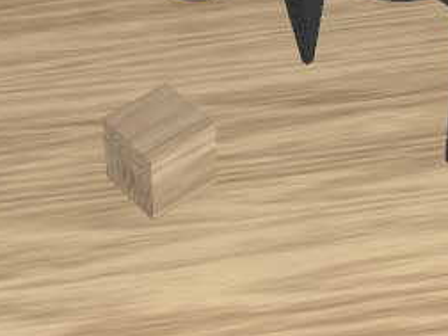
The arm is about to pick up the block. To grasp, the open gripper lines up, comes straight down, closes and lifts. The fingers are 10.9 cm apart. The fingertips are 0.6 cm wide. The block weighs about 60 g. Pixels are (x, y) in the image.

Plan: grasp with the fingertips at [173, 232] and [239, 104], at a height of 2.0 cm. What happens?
It slips out as the fingers close.
